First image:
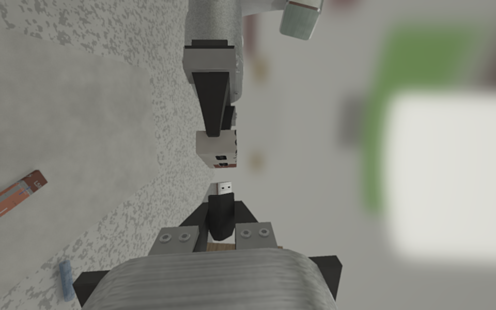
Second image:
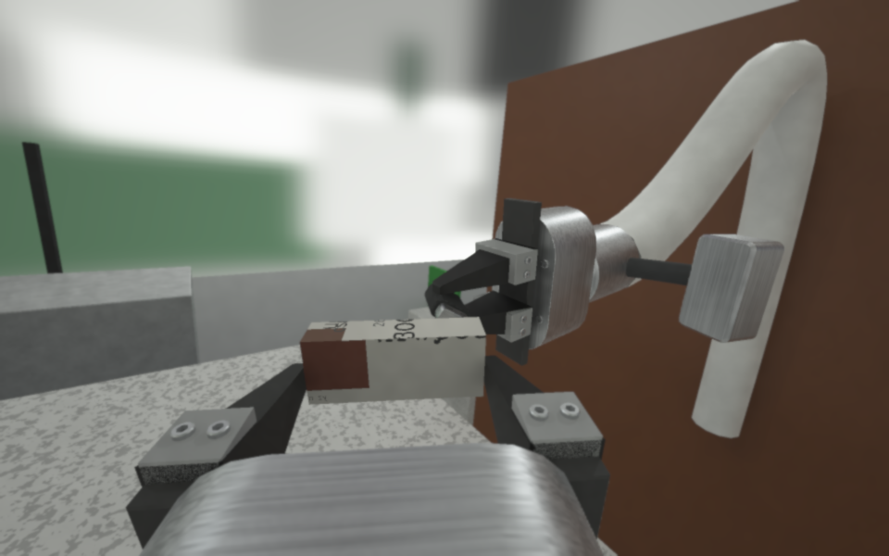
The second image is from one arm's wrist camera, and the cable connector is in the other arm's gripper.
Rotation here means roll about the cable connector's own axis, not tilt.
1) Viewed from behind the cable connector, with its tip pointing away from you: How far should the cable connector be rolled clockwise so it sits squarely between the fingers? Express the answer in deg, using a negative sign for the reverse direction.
31.8
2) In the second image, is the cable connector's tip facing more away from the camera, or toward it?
Toward
